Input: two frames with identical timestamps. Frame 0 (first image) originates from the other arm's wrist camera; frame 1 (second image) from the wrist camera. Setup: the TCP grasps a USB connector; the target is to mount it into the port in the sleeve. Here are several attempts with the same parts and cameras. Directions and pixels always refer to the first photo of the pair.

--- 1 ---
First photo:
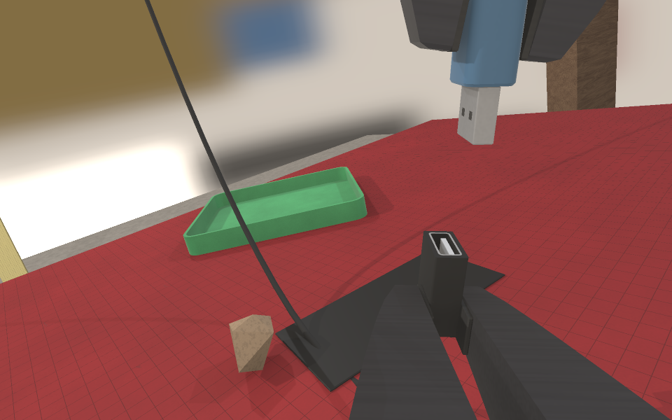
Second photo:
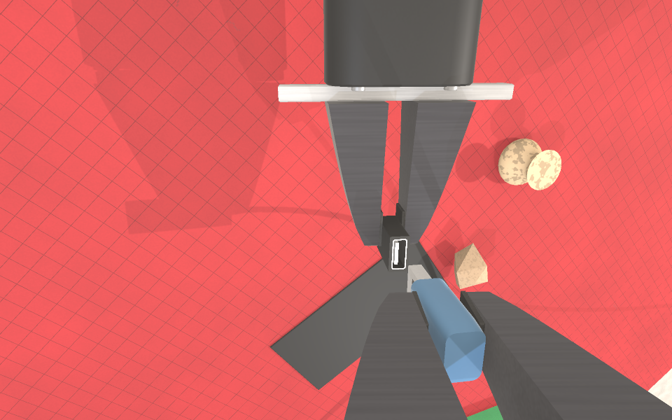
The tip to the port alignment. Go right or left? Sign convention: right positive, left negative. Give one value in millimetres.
-3.6
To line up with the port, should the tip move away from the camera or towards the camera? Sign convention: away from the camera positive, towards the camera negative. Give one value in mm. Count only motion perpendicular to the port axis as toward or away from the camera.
3.2
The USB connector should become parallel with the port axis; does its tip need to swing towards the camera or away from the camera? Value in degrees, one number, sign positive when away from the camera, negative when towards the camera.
-2
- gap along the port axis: 28.6 mm

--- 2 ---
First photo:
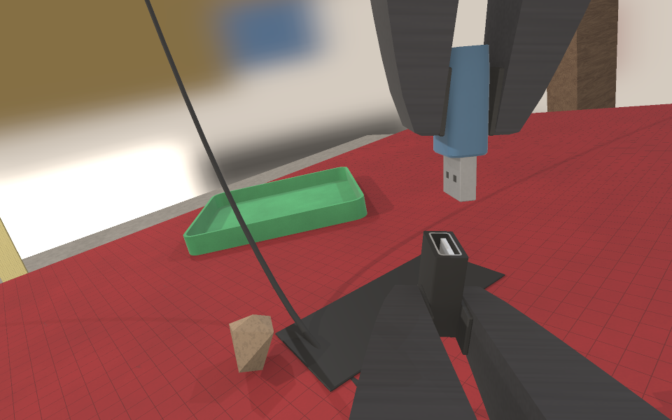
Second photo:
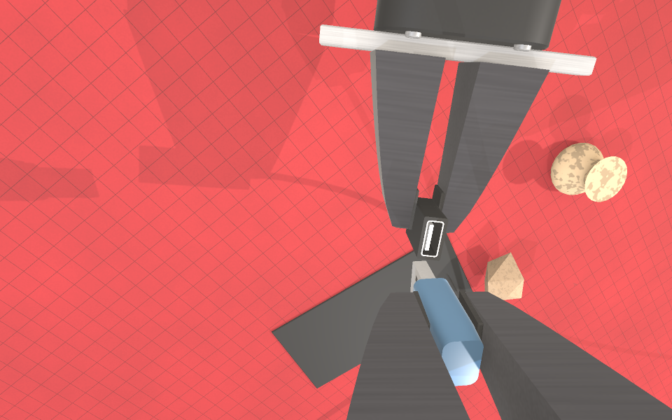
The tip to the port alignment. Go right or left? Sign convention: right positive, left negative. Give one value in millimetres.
-2.1
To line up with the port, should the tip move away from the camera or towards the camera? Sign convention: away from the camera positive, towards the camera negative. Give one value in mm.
-10.9
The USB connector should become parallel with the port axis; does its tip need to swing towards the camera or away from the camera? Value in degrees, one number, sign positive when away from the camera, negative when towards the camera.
3
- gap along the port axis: 9.9 mm

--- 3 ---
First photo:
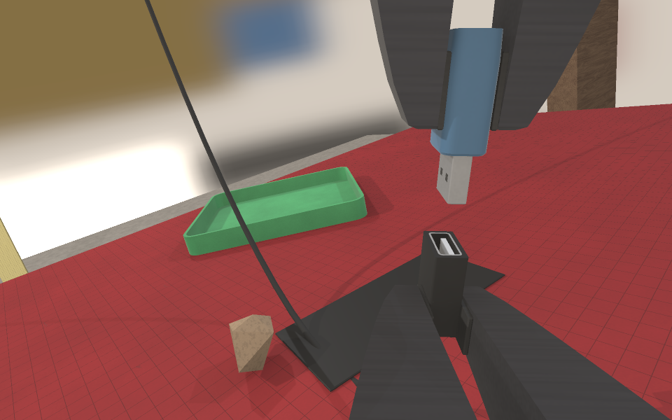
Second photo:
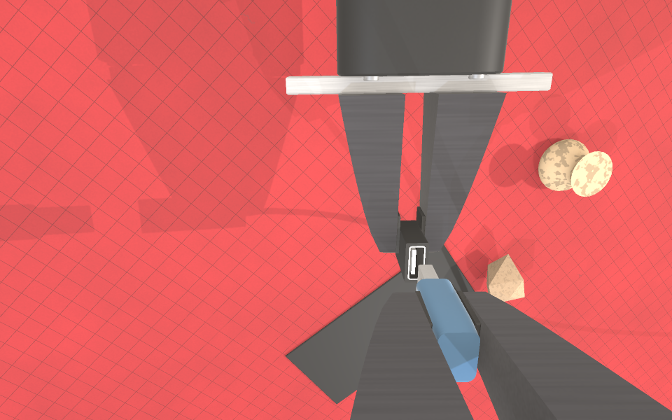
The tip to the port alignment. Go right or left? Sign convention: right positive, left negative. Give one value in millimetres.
0.0
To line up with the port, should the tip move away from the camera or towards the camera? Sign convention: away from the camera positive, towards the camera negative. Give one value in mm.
0.0
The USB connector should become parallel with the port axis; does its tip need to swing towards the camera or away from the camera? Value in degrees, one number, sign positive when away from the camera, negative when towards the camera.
0
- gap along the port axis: 13.2 mm
